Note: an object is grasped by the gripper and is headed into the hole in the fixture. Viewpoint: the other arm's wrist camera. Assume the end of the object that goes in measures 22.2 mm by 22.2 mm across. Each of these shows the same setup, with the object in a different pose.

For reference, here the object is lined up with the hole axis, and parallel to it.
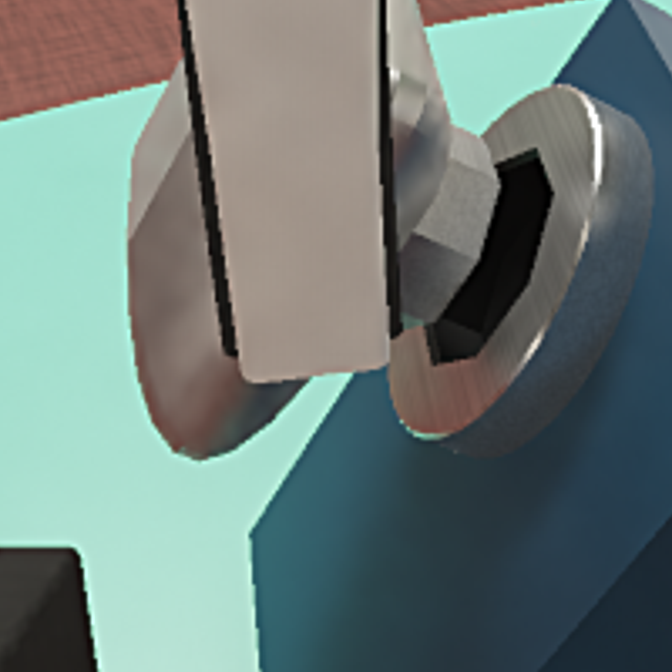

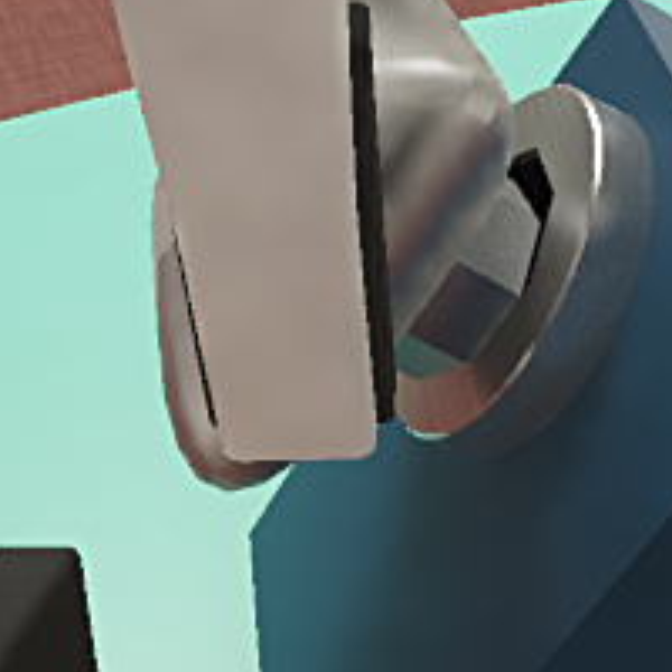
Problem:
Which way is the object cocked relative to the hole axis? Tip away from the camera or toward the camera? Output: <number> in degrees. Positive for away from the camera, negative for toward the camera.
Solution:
1
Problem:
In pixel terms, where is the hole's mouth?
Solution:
(483, 256)

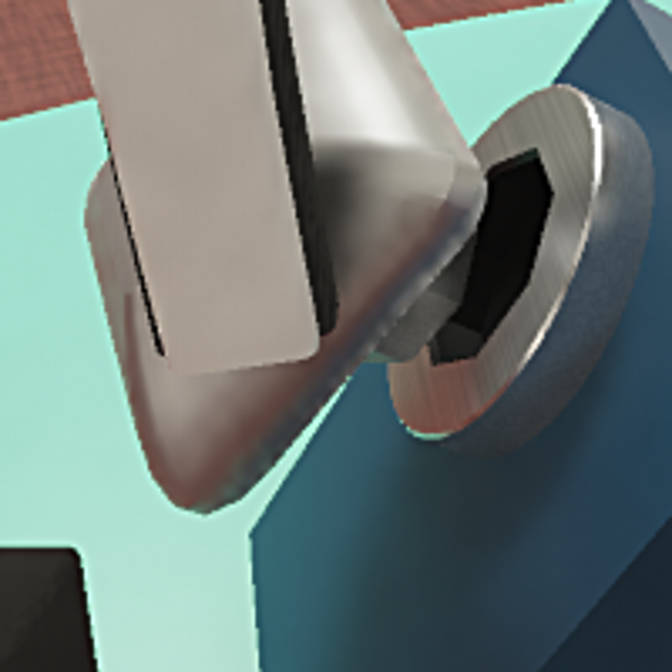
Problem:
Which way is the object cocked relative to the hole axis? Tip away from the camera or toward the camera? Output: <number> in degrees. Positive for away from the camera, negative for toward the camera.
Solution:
15
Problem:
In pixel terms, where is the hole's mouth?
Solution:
(483, 256)
